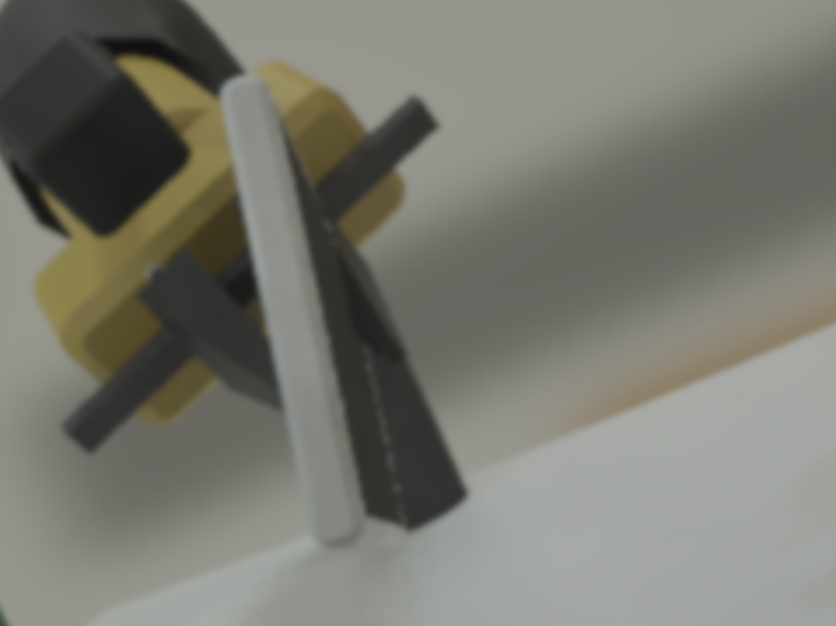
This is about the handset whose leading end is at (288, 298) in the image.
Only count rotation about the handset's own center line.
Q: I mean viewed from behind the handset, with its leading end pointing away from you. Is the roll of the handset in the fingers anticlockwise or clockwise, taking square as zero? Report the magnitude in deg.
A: 30.7 degrees anticlockwise
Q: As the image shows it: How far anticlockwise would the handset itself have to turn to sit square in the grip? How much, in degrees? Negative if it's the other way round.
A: 30.7
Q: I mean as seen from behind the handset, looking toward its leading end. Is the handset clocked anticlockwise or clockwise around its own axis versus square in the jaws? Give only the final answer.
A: Anticlockwise
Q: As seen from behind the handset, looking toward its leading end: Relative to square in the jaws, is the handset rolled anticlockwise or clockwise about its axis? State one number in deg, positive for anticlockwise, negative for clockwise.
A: 30.7
